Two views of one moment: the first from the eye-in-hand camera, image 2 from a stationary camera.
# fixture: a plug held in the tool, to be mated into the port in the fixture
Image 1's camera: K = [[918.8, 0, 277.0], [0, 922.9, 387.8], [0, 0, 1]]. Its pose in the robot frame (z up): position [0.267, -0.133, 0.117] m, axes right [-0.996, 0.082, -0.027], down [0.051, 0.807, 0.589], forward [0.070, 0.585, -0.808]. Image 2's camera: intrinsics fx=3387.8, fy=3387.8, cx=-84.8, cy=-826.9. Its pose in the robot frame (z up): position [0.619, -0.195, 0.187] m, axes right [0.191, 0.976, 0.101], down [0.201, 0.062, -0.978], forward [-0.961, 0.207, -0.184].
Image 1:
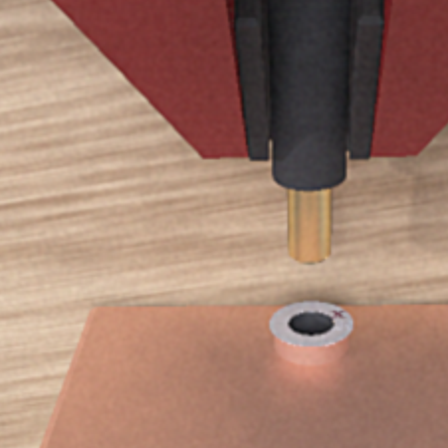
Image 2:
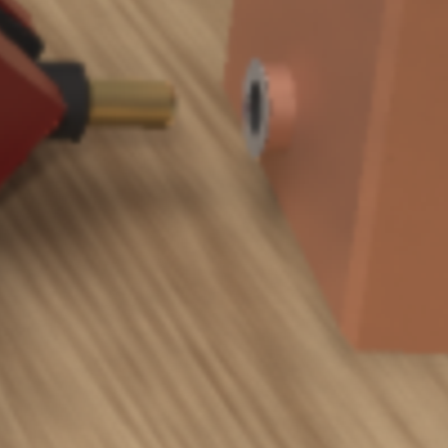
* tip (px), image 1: (309, 257)
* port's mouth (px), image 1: (311, 323)
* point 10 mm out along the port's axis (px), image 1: (311, 256)
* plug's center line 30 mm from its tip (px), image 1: (308, 9)
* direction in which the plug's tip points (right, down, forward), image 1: [0.02, 0.81, 0.59]
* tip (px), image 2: (172, 105)
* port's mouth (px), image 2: (255, 108)
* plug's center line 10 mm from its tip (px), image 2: (88, 102)
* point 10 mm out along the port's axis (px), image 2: (171, 105)
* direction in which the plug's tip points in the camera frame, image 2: [0.99, 0.07, 0.15]
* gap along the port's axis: 10 mm
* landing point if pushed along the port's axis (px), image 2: (256, 107)
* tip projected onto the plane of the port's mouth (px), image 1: (309, 324)
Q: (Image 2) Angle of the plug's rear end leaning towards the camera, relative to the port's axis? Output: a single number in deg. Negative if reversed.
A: 0.1
